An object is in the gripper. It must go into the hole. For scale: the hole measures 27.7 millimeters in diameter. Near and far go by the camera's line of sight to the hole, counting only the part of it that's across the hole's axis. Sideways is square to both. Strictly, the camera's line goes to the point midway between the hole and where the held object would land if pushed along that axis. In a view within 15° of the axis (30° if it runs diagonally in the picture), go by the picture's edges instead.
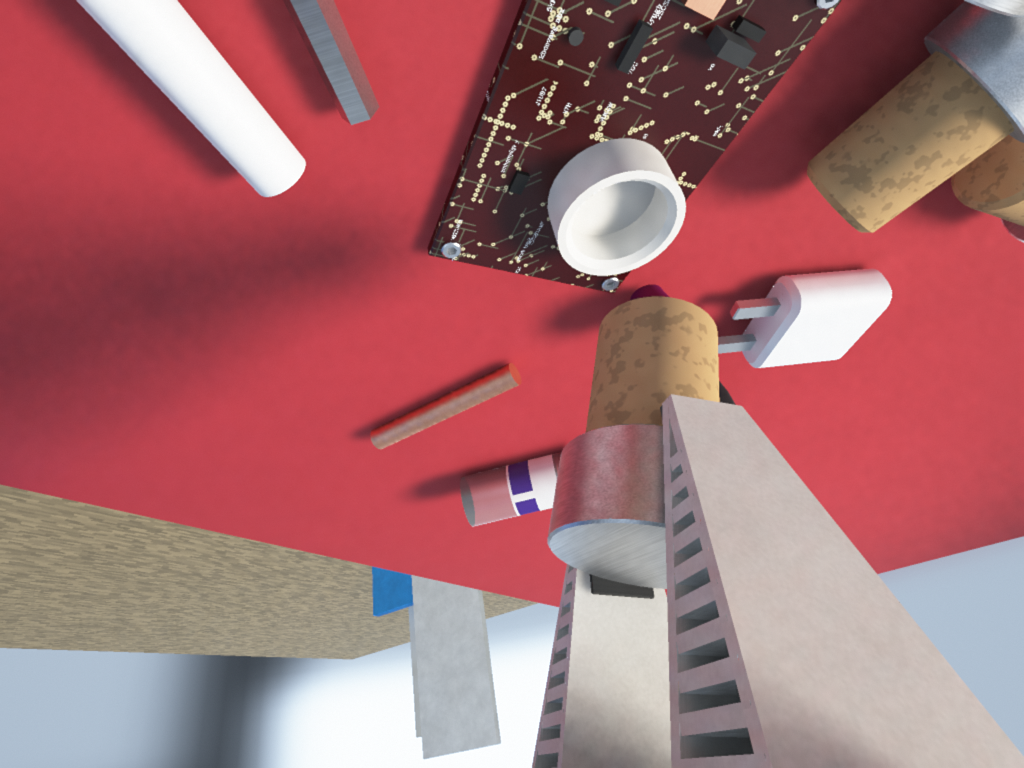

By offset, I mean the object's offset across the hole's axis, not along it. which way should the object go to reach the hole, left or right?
right
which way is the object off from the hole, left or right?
left
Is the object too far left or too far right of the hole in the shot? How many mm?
Left, 1.5 mm
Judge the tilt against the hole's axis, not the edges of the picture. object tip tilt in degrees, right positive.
18.1
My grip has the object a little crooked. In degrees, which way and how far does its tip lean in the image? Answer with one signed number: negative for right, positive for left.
-18.1°
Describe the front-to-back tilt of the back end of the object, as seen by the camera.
Leaning toward the camera
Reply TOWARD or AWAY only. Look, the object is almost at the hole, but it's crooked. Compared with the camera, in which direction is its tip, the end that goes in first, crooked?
AWAY
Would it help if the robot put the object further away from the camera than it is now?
Yes
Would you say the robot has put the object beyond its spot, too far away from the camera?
No
